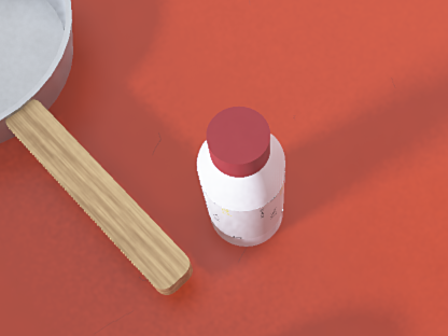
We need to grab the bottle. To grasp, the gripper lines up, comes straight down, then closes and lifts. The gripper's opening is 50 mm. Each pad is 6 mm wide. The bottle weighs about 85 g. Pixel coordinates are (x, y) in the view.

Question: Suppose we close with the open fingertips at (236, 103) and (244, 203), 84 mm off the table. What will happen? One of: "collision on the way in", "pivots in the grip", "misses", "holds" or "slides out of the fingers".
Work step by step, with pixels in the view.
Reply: Way in: clear.
The fingers overlap it by 17 mm from their tips.
Width at the pads: 27 mm
Once gripped, the pads press on it head-on.
Weight: about 85 g
Center of mass: (243, 182), 0 mm horizontally from the middle of where it's gripped
The pads can hold that.
Answer: holds
